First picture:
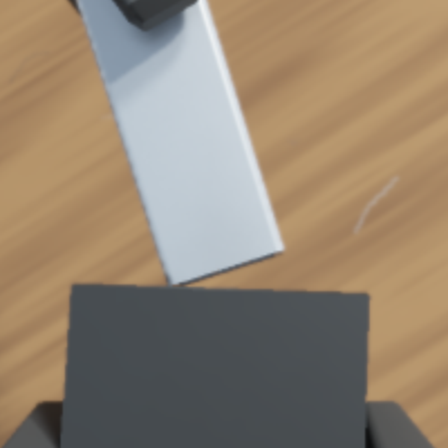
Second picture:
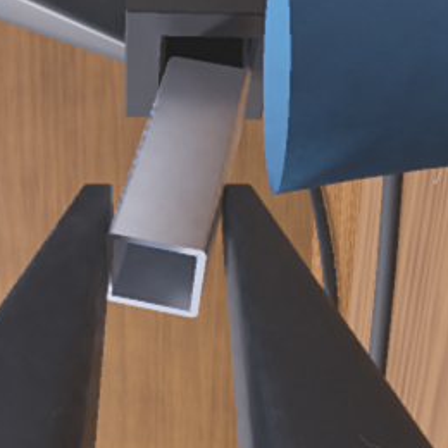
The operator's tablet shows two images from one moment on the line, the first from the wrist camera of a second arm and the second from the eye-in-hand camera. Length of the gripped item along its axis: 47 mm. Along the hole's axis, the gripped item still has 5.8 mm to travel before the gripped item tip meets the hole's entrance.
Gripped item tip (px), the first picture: [227, 270]
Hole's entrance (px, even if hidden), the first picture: [212, 314]
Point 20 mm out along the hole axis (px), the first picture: [220, 162]
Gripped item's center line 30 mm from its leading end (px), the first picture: [155, 42]
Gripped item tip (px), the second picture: [206, 96]
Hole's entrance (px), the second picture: [206, 65]
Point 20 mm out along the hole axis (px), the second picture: [208, 158]
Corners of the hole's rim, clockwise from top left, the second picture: [166, 39], [252, 41], [243, 89], [163, 87]
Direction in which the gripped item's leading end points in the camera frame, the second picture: [0.20, -0.66, 0.72]
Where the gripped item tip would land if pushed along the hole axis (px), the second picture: [205, 70]
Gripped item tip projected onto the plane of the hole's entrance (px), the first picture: [225, 314]
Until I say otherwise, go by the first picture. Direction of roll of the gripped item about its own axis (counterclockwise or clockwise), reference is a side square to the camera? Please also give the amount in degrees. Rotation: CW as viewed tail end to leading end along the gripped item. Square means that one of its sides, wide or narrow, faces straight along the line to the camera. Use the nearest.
Clockwise, 1°
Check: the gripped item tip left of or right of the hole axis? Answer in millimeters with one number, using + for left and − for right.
-2
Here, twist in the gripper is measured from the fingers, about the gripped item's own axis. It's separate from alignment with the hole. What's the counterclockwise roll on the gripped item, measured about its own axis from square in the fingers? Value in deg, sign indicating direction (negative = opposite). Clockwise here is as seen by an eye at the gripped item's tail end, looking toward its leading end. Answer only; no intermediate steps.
-4
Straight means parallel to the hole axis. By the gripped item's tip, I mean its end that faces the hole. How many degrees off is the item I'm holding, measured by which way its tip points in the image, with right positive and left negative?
21°
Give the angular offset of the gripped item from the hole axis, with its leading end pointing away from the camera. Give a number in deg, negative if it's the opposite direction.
11
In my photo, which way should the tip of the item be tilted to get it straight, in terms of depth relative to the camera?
Toward the camera
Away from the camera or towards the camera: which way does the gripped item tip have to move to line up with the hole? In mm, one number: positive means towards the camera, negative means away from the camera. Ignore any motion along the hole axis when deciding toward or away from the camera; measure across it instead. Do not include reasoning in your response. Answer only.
0
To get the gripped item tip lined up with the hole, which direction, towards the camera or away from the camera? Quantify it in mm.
0 mm
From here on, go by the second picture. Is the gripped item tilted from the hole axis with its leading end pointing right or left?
Right
